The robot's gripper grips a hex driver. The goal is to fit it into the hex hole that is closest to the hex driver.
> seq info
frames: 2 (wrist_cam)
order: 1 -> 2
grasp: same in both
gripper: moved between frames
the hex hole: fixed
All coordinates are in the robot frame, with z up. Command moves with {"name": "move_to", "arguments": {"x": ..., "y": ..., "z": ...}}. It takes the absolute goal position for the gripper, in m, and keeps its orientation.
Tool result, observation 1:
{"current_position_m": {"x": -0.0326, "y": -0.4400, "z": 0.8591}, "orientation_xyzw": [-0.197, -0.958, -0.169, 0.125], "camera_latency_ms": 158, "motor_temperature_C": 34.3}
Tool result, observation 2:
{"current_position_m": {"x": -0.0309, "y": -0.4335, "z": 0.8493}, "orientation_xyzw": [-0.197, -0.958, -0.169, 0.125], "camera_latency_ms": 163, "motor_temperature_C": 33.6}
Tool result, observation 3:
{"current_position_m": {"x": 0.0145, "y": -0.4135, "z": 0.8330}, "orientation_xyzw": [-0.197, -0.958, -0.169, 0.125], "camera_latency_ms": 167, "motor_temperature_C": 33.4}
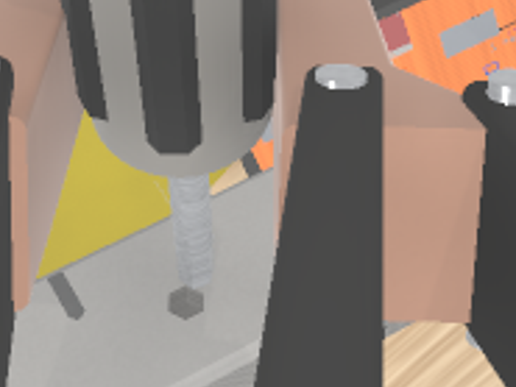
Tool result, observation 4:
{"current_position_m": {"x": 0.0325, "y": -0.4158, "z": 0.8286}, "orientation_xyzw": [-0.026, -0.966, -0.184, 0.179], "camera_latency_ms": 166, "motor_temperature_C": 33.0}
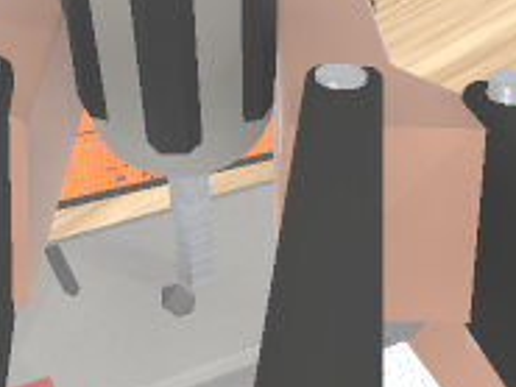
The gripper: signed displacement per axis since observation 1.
{"x": 0.0651, "y": 0.0242, "z": -0.0305}
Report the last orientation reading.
[-0.026, -0.966, -0.184, 0.179]
